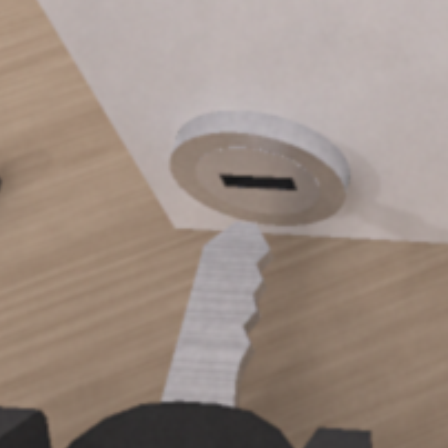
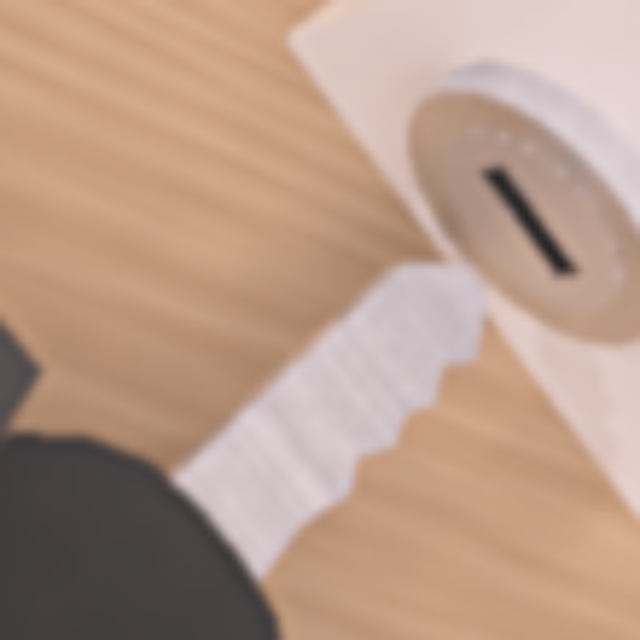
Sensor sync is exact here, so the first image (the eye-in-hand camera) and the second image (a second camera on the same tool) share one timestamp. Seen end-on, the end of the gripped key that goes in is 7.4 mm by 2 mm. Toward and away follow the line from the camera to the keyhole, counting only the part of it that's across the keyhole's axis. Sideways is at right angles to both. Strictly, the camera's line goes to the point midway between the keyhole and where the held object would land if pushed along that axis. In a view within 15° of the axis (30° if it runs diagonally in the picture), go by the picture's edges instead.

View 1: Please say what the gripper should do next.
It's lined up and straight, so slide it straight in.

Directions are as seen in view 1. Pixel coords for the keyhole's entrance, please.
(258, 182)

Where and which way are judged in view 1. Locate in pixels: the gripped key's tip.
(247, 227)

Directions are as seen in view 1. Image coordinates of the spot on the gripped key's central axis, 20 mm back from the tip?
(202, 406)

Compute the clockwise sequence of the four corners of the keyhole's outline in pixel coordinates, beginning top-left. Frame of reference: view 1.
(218, 173), (292, 177), (298, 190), (225, 186)

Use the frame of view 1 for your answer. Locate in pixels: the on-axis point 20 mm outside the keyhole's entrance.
(215, 352)

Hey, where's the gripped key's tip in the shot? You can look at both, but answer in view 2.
(467, 283)

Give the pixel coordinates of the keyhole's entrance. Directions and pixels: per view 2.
(530, 221)

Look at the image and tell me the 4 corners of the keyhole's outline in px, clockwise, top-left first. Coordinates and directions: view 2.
(478, 169), (503, 163), (582, 273), (556, 277)

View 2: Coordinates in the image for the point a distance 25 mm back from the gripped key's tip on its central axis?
(139, 601)

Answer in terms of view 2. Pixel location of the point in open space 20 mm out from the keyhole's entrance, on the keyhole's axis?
(289, 454)

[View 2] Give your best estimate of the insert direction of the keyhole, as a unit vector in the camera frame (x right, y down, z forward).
[0.56, -0.57, 0.61]

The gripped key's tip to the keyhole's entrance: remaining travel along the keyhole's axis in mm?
5.6 mm

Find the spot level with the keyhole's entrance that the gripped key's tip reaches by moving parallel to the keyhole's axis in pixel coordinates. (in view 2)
(530, 222)

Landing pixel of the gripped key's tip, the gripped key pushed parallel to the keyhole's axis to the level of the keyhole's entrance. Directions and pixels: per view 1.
(259, 182)
